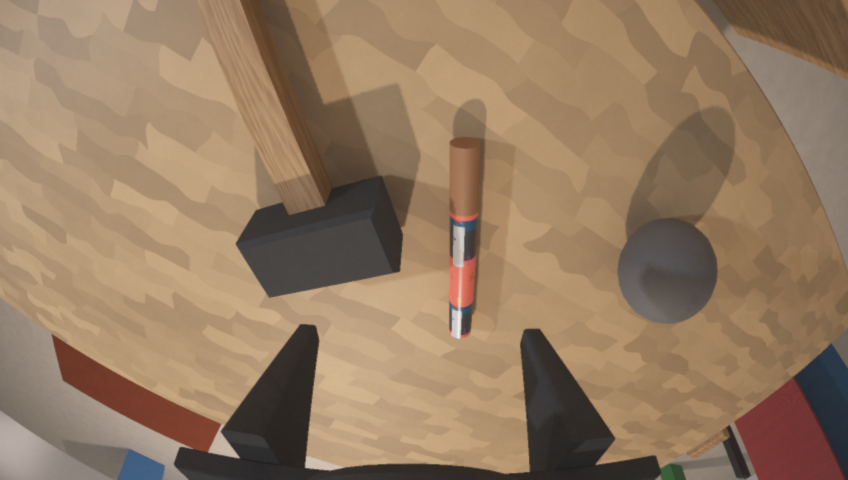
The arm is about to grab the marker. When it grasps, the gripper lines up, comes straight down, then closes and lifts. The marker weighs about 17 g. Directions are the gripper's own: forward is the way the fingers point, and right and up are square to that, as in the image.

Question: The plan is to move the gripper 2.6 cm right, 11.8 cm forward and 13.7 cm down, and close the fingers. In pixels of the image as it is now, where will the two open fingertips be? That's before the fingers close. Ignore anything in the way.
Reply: (412, 337) and (496, 338)

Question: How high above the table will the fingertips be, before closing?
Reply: 0.5 cm

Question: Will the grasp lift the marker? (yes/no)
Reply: no

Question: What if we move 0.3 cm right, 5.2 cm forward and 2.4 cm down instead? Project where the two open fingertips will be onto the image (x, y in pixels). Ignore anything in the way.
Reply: (356, 279) and (500, 282)

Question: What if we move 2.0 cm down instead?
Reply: (327, 370) and (511, 373)

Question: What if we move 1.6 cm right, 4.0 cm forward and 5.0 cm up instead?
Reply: (374, 127) and (569, 135)
